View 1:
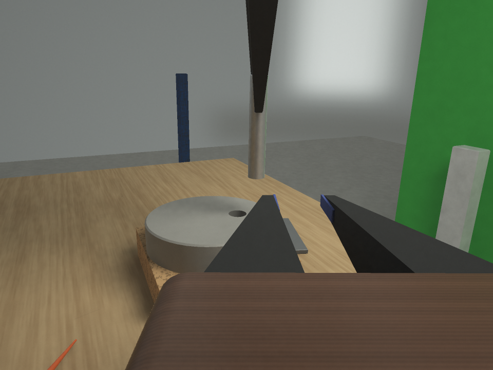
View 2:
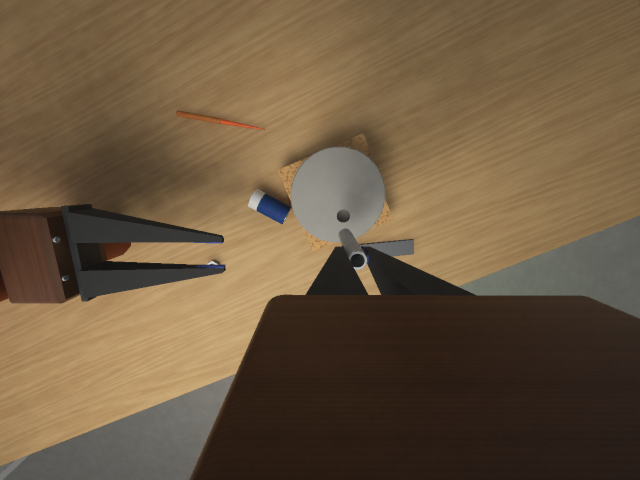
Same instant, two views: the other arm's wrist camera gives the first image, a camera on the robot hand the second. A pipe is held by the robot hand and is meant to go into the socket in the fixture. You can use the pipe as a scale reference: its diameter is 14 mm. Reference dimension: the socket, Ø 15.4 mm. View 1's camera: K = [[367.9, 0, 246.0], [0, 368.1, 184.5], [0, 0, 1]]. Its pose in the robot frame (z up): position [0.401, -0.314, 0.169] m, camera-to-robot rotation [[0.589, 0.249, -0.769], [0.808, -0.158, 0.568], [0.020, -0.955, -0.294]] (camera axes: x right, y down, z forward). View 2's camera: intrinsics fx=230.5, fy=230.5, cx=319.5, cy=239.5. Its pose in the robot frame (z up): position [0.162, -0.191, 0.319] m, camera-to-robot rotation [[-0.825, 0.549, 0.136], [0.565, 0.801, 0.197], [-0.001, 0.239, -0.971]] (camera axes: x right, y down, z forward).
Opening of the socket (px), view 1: [237, 213]
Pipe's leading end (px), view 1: [256, 176]
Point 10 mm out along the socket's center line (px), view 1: [237, 202]
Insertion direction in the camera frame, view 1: [-0.02, 0.96, 0.29]
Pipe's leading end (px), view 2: [345, 235]
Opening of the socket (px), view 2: [343, 216]
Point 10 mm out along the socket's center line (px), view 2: [344, 217]
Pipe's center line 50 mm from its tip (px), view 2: [351, 248]
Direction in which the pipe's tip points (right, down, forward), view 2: [0.00, -0.24, 0.97]
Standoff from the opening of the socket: 33.2 mm
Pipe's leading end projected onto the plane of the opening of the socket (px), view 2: [342, 228]
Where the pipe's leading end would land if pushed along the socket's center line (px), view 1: [255, 214]

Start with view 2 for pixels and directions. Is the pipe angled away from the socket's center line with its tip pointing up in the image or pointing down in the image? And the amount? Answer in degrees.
0°

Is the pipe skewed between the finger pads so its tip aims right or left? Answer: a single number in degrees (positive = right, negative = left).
0

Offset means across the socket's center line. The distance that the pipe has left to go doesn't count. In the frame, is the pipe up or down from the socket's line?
It's down from the line in the frame.

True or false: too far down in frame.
True
